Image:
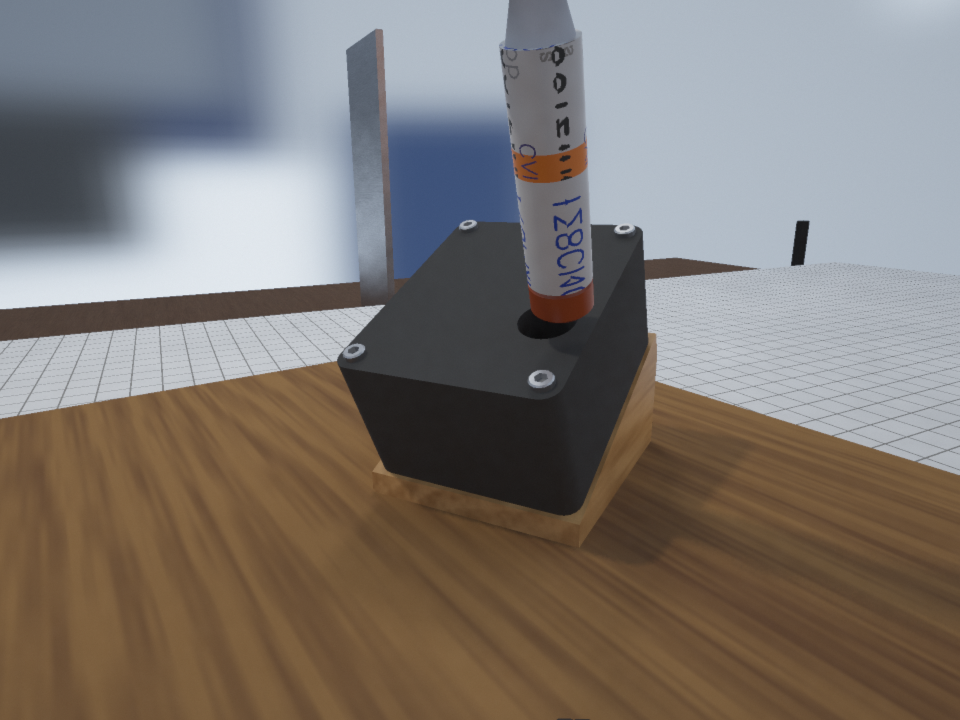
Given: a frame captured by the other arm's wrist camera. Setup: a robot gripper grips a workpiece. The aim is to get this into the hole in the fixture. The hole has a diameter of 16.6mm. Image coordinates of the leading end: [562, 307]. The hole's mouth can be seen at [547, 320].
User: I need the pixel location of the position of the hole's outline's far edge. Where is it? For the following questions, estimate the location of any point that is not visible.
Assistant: [544, 303]

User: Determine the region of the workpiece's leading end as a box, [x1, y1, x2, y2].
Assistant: [535, 291, 589, 323]

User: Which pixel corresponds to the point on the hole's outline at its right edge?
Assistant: [577, 315]

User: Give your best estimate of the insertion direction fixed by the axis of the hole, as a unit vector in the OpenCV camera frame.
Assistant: [0.21, 0.77, 0.61]

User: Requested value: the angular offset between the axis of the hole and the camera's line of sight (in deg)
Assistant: 55°

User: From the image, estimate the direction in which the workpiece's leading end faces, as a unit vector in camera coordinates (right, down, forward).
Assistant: [0.15, 0.77, 0.62]

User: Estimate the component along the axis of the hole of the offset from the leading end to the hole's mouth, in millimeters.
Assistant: 8.0 mm

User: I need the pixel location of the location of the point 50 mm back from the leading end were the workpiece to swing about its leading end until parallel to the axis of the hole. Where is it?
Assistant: [531, 107]

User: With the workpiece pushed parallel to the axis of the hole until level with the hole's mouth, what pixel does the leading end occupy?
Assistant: [566, 331]

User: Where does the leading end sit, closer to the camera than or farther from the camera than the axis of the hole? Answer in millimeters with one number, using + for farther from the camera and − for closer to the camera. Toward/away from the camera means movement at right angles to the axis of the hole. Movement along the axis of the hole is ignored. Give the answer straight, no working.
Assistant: -6.6

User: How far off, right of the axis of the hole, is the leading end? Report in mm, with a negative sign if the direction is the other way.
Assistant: +4.5

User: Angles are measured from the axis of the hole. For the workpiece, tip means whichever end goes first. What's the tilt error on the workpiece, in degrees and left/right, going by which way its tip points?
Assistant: 3° left

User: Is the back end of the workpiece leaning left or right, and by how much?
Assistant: Right, 3°

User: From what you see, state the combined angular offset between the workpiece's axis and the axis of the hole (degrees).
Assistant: 3°
